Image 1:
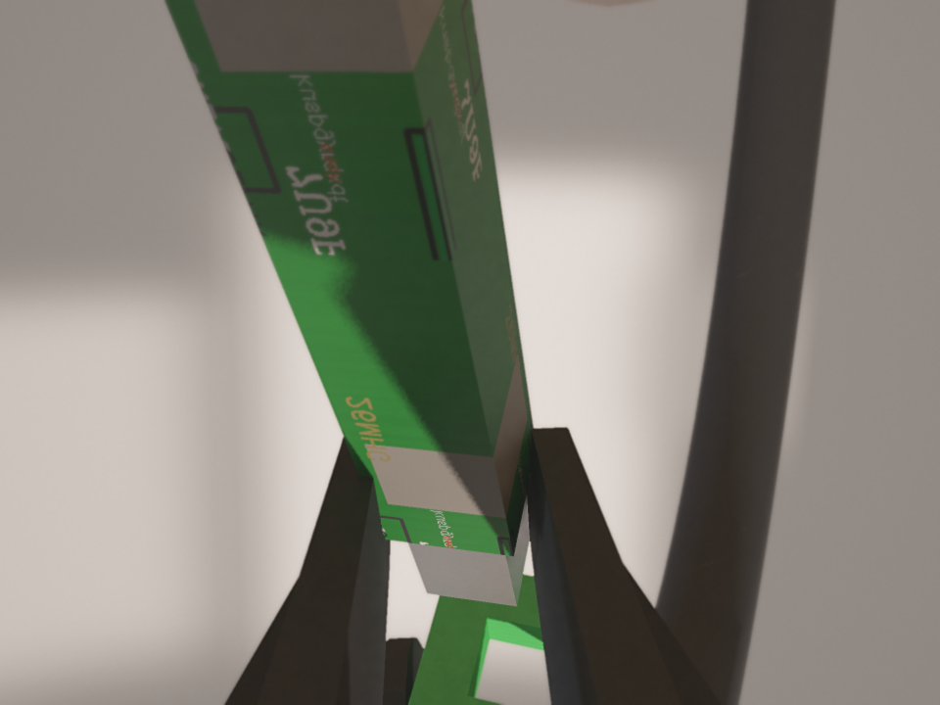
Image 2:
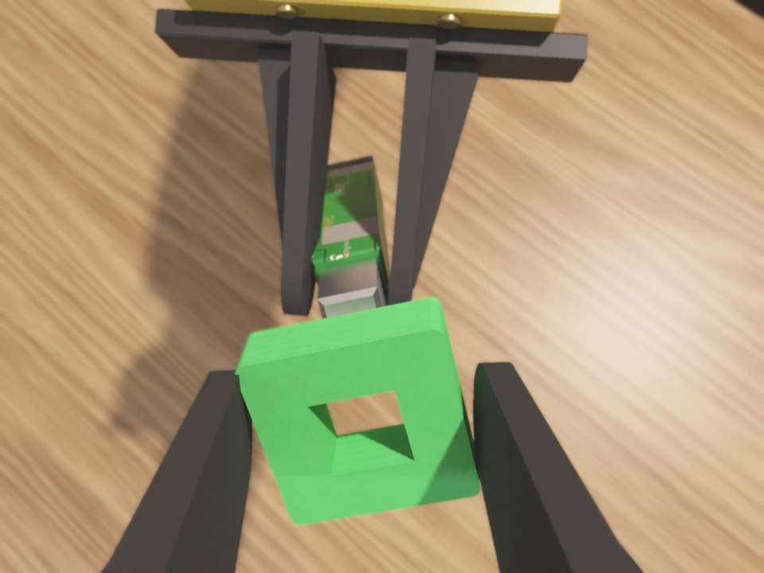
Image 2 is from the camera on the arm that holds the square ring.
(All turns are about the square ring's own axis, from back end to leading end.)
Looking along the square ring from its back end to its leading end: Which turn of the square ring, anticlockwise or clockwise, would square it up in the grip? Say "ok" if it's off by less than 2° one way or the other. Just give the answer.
Clockwise

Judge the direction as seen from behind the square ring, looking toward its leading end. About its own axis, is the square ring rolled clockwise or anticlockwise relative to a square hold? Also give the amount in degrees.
13° anticlockwise

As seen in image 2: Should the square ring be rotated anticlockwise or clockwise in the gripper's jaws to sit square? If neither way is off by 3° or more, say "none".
Clockwise
